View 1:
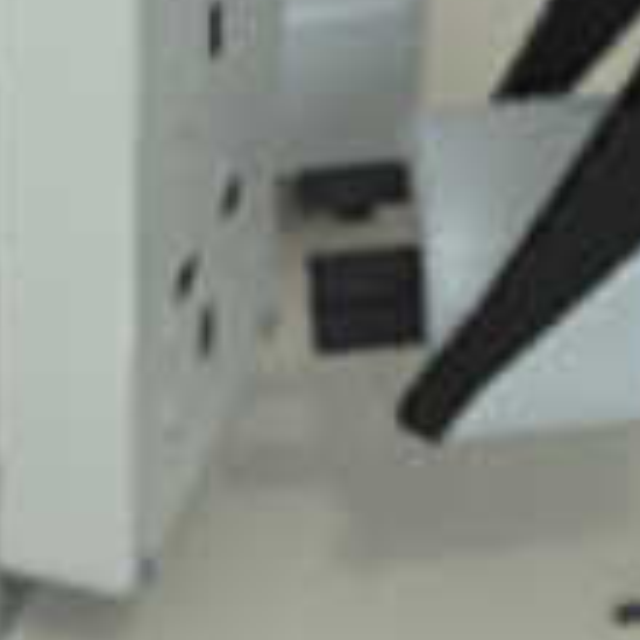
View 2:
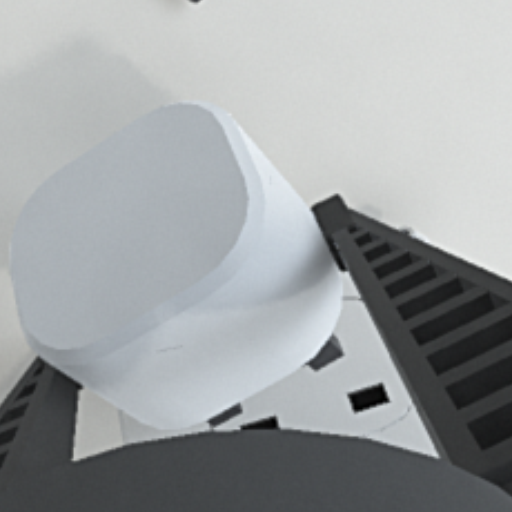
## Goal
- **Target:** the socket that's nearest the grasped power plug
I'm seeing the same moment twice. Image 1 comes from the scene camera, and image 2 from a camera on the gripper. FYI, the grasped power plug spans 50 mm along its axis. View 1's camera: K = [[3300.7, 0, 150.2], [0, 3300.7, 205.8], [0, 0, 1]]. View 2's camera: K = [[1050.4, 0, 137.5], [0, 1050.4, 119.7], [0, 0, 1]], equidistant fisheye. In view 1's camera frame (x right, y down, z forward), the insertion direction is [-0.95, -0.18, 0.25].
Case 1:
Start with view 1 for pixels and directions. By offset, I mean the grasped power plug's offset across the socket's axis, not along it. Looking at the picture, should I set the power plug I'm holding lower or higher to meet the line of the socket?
lower
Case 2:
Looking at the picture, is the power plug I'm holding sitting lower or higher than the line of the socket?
higher
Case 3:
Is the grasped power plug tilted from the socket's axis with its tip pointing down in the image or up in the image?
down
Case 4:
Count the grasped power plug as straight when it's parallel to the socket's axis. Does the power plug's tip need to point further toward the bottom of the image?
No
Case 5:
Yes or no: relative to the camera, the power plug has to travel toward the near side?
Yes
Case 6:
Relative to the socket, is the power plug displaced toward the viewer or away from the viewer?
Away from the viewer
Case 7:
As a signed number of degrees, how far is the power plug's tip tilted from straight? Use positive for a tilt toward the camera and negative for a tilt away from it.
+12°
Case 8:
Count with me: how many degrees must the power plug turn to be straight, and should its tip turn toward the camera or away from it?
12 degrees, away from the camera.
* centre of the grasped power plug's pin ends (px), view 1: [307, 286]
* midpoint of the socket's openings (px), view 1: [207, 290]
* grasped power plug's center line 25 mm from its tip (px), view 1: [476, 269]
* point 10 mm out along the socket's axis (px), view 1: [273, 303]
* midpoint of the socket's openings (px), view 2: [302, 378]
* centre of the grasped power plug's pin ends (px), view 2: [262, 345]
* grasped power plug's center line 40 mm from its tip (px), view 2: [153, 250]
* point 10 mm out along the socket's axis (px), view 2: [295, 348]
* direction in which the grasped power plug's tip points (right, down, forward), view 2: [0.53, 0.54, 0.65]
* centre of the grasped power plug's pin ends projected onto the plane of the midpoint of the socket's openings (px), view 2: [272, 385]
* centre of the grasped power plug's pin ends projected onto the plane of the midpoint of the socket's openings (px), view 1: [220, 269]
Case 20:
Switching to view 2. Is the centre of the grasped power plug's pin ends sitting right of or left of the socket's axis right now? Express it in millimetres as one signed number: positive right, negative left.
-6.2
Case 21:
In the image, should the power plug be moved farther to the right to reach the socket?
Yes
